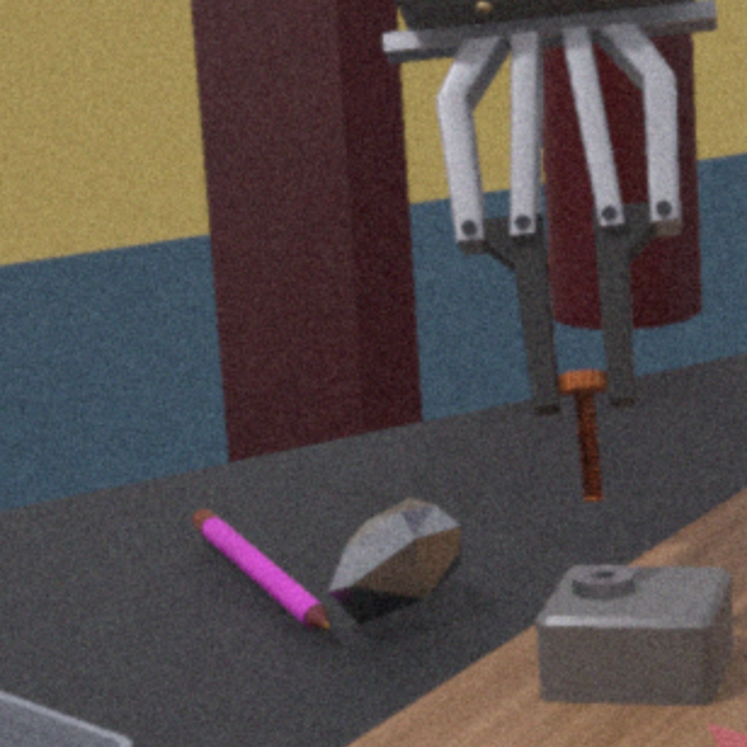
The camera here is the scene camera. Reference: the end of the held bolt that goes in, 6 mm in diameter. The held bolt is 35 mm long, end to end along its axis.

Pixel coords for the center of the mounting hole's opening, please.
(602,574)
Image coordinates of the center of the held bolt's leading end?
(593,500)
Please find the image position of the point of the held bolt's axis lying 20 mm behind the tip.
(587,429)
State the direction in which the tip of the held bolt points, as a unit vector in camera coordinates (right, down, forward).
[0.09, 0.98, -0.16]
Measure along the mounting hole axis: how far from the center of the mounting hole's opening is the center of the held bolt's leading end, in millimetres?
21 mm
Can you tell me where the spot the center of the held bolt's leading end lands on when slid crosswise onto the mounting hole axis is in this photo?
(599,502)
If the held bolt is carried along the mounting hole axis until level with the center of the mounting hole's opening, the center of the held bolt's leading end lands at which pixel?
(596,572)
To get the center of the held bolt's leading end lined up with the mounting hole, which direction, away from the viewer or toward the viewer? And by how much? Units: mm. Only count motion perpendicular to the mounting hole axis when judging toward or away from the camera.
2 mm toward
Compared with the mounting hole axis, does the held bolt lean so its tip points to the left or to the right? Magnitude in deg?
3 degrees right
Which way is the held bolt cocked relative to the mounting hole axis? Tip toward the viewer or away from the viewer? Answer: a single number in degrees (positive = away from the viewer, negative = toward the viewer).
-24
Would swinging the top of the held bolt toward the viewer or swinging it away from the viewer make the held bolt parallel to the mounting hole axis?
Toward
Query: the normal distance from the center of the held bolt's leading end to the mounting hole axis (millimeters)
3
